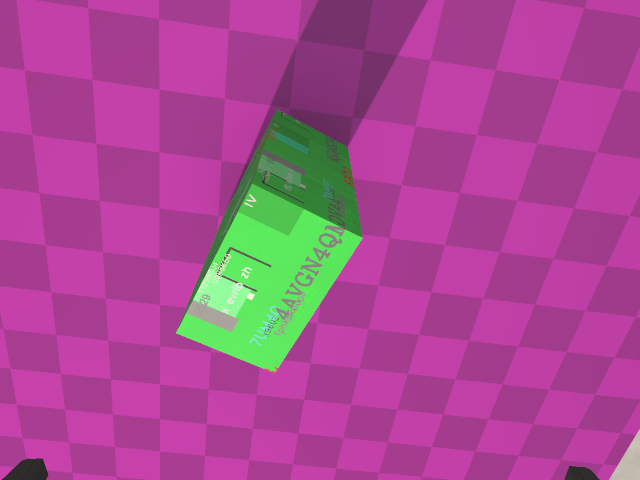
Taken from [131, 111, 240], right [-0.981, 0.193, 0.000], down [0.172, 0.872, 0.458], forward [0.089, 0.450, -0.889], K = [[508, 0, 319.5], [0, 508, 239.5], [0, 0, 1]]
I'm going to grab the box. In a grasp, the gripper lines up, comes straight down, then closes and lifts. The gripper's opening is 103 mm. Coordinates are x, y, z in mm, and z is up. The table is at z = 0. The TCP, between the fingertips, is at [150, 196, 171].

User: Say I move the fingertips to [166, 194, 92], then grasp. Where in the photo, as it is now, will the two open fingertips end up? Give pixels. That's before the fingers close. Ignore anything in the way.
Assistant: [112, 269] and [417, 275]

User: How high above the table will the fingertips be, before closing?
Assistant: 92 mm

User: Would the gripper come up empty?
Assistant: No

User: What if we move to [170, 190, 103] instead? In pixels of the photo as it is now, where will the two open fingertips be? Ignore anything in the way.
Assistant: [84, 278] and [409, 284]

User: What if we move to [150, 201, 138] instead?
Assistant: [116, 371] and [510, 378]

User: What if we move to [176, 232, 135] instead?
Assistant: [77, 456] and [422, 461]
